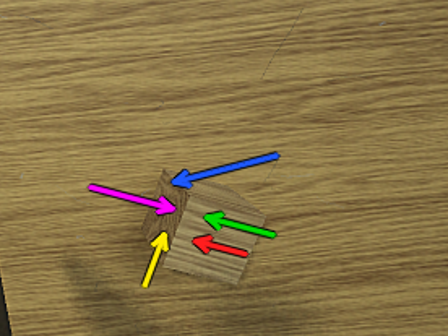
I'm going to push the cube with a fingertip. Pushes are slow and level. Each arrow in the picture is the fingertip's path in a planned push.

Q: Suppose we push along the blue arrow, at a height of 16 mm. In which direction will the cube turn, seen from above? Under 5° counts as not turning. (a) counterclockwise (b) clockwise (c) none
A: a
